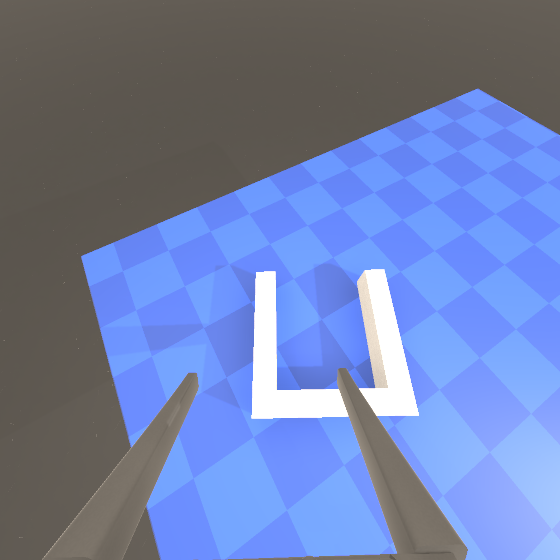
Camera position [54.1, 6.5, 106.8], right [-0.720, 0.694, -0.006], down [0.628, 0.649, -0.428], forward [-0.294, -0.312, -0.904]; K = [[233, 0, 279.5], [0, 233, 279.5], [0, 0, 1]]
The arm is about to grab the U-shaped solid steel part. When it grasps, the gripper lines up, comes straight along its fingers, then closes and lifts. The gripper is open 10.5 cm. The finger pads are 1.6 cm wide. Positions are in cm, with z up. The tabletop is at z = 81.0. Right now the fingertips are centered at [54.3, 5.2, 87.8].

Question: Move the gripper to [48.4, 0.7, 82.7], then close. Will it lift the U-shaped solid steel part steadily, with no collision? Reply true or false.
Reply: false

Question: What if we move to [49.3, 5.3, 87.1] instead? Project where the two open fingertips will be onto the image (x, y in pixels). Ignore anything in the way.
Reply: [249, 336] and [373, 333]

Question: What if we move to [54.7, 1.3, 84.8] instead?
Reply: [179, 351] and [294, 347]
